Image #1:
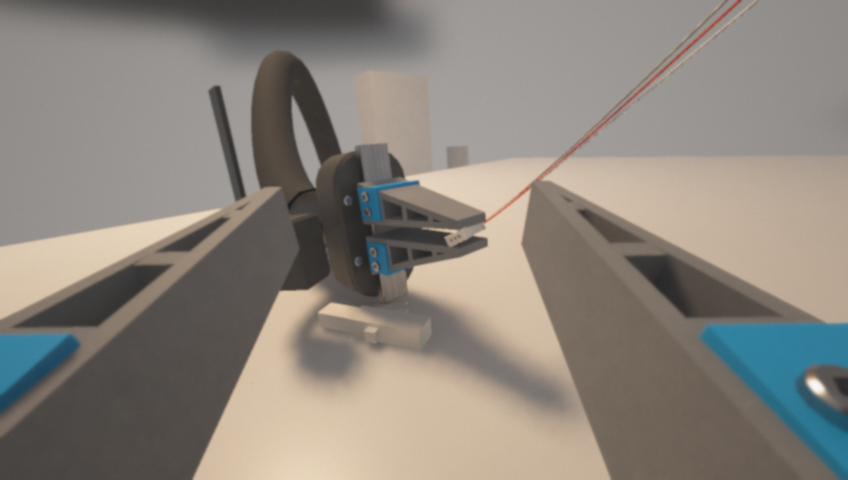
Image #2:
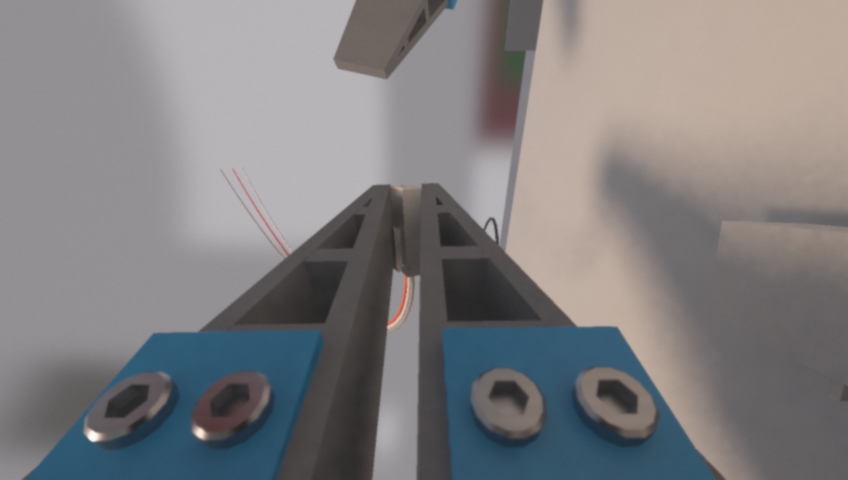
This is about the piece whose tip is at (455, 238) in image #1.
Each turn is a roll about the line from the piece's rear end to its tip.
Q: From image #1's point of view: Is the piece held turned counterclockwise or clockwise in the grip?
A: Counterclockwise
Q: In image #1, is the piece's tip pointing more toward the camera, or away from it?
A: Toward
